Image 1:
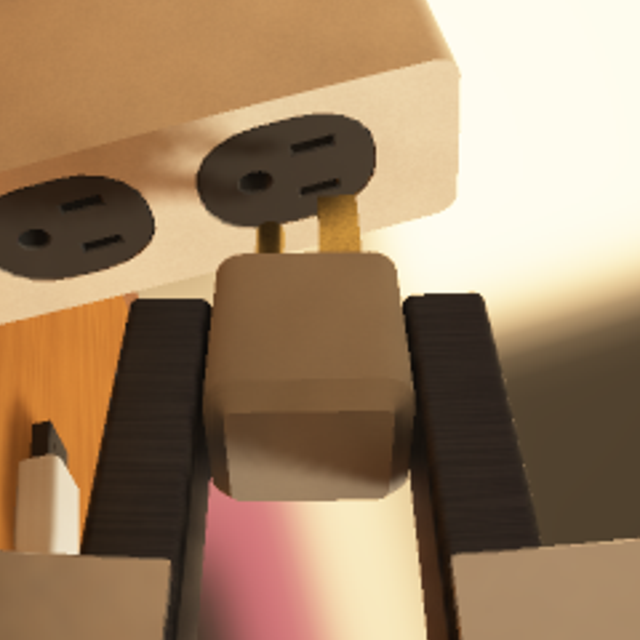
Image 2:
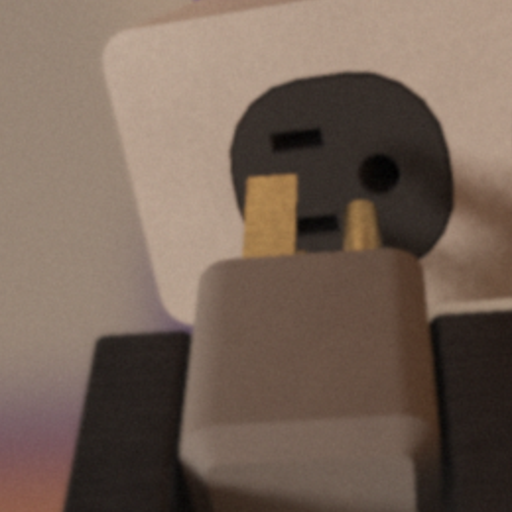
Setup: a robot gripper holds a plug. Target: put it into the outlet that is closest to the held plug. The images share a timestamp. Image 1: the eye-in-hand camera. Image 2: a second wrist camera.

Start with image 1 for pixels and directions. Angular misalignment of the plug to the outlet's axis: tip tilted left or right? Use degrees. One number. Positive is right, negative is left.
8

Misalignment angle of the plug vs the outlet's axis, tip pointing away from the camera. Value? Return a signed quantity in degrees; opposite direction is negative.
23

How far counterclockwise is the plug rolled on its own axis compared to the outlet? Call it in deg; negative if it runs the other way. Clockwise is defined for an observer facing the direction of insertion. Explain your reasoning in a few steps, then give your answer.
Across its tip, its midline runs from (256, 231) to (354, 229)
Matched to the outlet, that would run from (257, 237) to (354, 223)
So it's rolled about 8° clockwise
Answer: -8

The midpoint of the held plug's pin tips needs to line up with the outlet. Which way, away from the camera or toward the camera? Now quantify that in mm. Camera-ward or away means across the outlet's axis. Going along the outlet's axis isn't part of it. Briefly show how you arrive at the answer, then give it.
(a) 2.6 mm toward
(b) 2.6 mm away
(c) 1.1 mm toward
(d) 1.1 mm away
Image 1: tip at (305, 230), outlet at (287, 174)
Image 2: tip at (316, 215), outlet at (339, 179)
Let g be the gap along the axis, d the offset away from image 1's camera, and s the offset to the right in image 1
s ≈ 0.4 mm
In image 1 it looks 9.8 mm out along the axis: 0.8 g + 0.6 d = 9.8
In image 2 it looks 5.5 mm out along the axis: 0.35 g - 0.6 d + 0.72 s = 5.5
Solving: g = 13.1 mm, d = -1.1 mm
Answer: d

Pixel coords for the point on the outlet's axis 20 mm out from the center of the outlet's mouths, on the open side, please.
(314, 269)

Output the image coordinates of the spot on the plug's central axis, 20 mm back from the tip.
(307, 307)

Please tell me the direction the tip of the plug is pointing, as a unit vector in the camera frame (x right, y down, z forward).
[0.01, -0.53, 0.84]

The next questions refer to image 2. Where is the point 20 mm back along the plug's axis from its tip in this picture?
(316, 317)

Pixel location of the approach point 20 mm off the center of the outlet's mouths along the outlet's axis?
(304, 222)

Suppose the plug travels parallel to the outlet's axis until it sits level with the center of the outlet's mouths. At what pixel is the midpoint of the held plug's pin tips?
(339, 187)

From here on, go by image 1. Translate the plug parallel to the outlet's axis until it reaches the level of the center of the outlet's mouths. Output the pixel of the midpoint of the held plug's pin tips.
(288, 170)

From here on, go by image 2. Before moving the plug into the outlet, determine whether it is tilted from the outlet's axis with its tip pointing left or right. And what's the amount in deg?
13° left

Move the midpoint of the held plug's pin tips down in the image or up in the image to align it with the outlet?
Up
